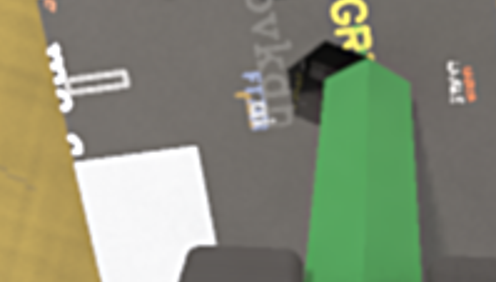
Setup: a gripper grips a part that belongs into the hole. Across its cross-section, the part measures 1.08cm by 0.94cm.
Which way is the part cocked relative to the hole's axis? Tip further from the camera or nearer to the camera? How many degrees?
Nearer, 1.4°
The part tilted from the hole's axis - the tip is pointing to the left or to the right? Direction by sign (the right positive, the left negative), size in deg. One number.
-0.4
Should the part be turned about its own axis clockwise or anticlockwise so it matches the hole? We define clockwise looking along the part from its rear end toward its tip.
Anticlockwise
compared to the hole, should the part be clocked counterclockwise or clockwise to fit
counterclockwise
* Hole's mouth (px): (332, 87)
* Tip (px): (366, 104)
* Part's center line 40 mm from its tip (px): (362, 256)
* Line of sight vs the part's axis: 19.2°
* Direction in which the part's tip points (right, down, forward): [0.05, -0.44, 0.89]
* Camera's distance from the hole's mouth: 17.0 cm
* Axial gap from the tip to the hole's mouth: 6.5 mm
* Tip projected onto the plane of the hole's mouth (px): (367, 87)
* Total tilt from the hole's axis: 1.5°
